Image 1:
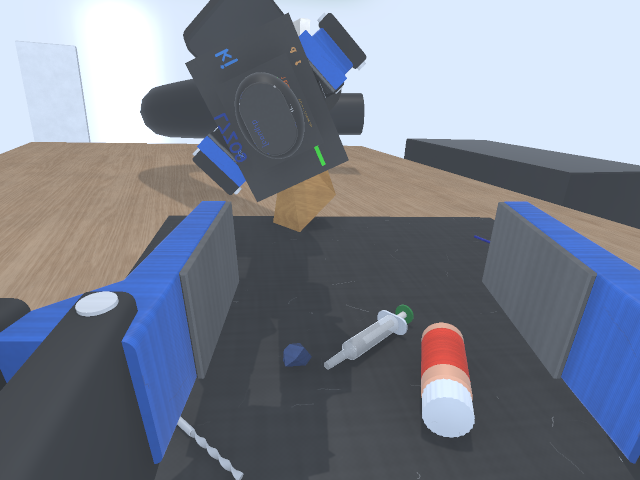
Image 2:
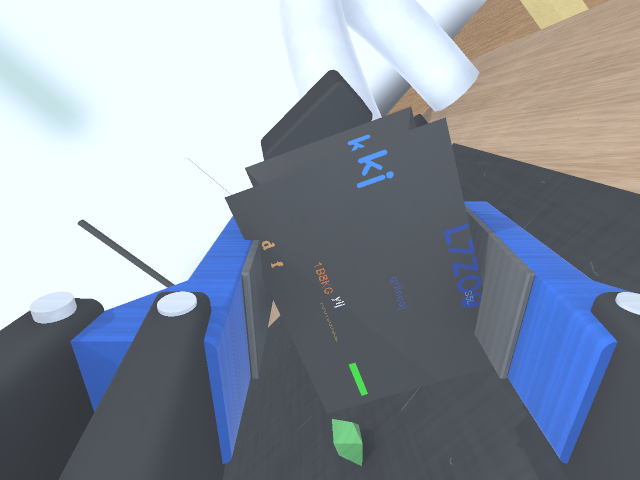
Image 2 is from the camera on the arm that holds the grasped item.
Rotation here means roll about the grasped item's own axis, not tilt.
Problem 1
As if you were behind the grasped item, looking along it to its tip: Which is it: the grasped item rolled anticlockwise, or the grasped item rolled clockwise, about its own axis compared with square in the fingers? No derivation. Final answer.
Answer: Anticlockwise

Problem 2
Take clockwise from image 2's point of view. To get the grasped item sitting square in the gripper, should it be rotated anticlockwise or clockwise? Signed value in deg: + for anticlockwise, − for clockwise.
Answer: -20

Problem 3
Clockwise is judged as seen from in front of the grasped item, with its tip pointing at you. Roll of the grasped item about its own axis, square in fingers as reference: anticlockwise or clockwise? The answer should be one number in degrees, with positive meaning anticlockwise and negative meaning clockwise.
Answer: -20

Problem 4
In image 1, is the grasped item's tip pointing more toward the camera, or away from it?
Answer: Toward
